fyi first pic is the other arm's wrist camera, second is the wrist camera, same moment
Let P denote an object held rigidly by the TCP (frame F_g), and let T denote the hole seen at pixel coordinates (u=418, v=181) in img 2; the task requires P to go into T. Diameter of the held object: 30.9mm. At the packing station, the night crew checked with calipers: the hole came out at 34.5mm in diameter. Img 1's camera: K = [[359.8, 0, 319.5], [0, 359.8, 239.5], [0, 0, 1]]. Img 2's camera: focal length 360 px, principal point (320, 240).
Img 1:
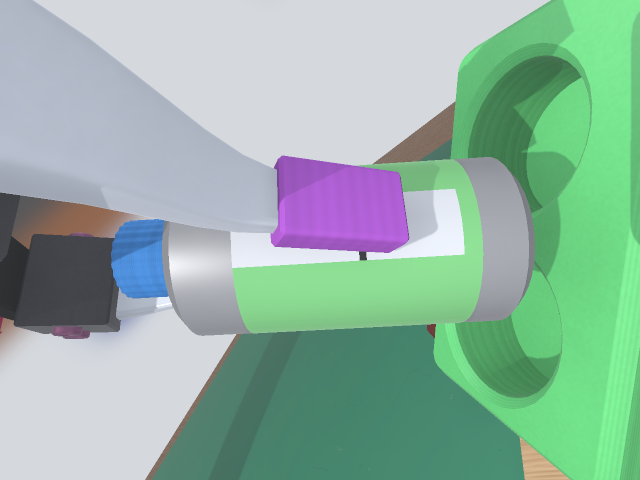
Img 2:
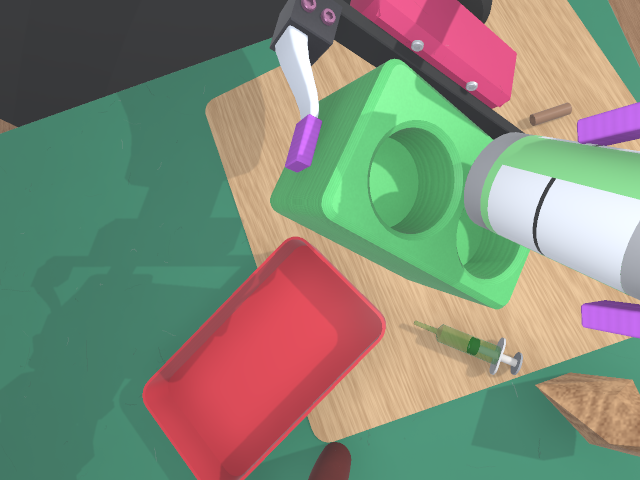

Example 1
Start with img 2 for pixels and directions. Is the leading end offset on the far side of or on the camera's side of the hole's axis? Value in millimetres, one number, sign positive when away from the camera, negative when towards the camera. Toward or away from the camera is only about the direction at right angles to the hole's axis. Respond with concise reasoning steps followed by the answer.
Img 2: leading end at (497, 180), hole at (418, 181)
Img 1: leading end at (495, 238), hole at (508, 140)
Let g be the gap along the axis, d the offset away from img 2's camera, and s the offset downward in img 2
s ≈ 0.8 mm
In img 2 it looks 24.7 mm out along the axis: 0.64 g + 0.77 d = 24.7
In img 1 it looks -2.0 mm out along the axis: 0.77 g - 0.43 d + 0.47 s = -2.0
Solving: g = 10.1 mm, d = 23.7 mm
Final answer: 23.7

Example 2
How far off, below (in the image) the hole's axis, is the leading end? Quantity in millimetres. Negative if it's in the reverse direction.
0.8

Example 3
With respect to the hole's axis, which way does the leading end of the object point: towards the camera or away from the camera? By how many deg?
away, 2°

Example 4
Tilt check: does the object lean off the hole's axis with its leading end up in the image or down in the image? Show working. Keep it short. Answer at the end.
Leading end at (497, 180)
30 mm back along its center line: (591, 209)
If it were straight, that would be at (600, 176)
The difference has a component of 33.0 px down in the image
At about 4.01 px/mm, that's 33.0 / 4.01 = 8.2 mm
Its tail end leans asin(8.2 / 30) = 16° that way, so its leading end points up in the image
Final answer: up

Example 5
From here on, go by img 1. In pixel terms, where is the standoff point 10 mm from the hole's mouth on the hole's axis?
(469, 136)

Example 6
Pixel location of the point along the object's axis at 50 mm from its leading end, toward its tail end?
(238, 253)

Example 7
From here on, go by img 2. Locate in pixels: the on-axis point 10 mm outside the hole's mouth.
(440, 180)

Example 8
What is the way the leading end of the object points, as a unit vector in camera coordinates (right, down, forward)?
[-0.38, -0.38, 0.84]

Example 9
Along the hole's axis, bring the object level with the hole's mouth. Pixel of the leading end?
(472, 181)

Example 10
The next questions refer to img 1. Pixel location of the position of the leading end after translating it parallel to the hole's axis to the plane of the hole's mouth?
(538, 239)

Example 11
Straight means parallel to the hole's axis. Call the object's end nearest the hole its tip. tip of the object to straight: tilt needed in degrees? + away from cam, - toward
+14°

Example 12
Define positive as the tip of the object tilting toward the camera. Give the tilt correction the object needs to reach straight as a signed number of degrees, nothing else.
-14

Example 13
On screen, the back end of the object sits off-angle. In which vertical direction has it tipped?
Down
